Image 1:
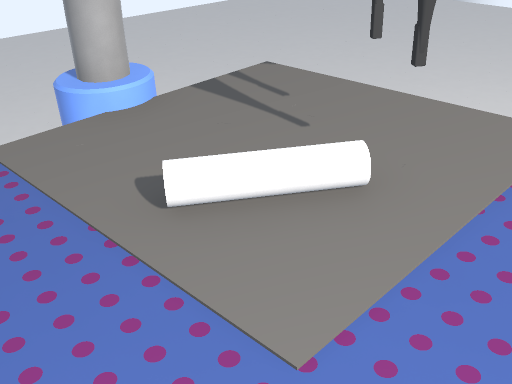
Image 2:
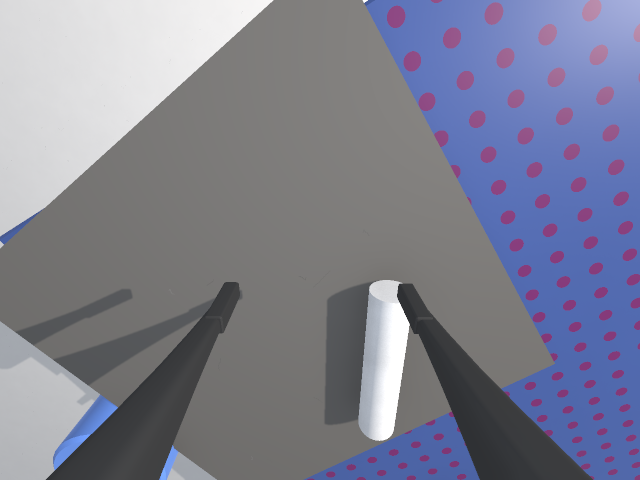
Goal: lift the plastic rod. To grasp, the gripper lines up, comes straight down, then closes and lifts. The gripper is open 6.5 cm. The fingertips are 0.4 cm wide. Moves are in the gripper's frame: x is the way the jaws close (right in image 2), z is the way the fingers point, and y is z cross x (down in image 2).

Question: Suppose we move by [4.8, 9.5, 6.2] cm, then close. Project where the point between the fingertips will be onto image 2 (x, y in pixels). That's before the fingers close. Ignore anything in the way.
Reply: [382, 357]

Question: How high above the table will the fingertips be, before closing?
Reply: 0.6 cm

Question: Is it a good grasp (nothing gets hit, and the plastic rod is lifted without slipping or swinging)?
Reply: Yes.
